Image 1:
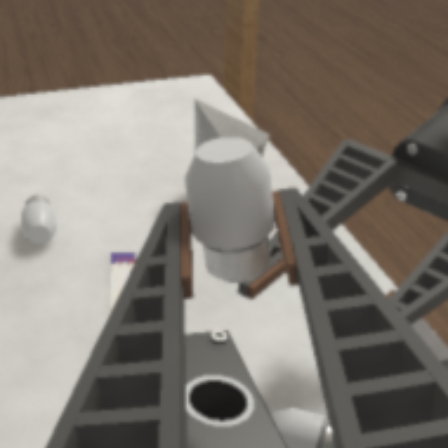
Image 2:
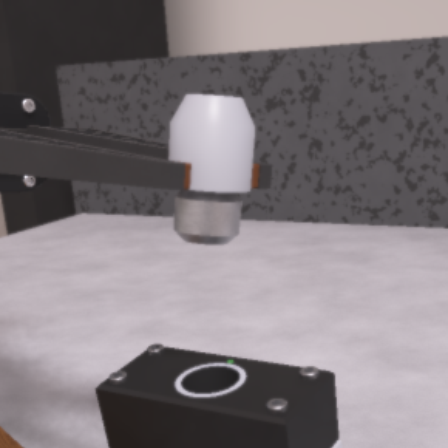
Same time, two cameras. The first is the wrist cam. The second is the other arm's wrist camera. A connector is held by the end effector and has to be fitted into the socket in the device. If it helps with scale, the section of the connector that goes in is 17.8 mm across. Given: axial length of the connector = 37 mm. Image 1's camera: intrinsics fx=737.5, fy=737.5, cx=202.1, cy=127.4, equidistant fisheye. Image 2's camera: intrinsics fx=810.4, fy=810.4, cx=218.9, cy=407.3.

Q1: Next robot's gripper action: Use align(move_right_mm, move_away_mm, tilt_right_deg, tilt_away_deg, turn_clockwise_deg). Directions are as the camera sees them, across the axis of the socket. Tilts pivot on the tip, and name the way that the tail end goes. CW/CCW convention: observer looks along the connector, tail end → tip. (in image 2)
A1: align(-4.5, 4.7, -12, -9, 0)
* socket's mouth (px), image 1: [218, 400]
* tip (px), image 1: [238, 269]
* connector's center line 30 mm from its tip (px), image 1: [227, 173]
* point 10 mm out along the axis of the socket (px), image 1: [223, 376]
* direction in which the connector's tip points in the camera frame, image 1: [0.12, 0.91, 0.40]
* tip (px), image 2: [205, 241]
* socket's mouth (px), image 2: [210, 379]
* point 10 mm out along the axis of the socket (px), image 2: [205, 349]
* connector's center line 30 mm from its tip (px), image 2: [212, 123]
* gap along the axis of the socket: 44 mm
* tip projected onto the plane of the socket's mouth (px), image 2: [226, 384]
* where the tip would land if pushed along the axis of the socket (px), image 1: [215, 385]
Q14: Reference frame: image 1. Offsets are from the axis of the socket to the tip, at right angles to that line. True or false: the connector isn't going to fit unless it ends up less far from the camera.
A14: True
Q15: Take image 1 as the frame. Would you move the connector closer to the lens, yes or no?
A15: Yes
